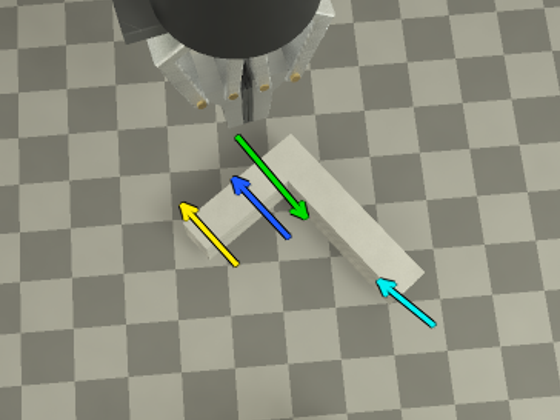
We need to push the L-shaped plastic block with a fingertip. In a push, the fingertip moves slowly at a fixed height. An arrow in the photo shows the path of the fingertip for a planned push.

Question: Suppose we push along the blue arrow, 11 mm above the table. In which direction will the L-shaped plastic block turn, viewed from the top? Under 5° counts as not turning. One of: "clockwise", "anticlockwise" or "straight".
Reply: clockwise
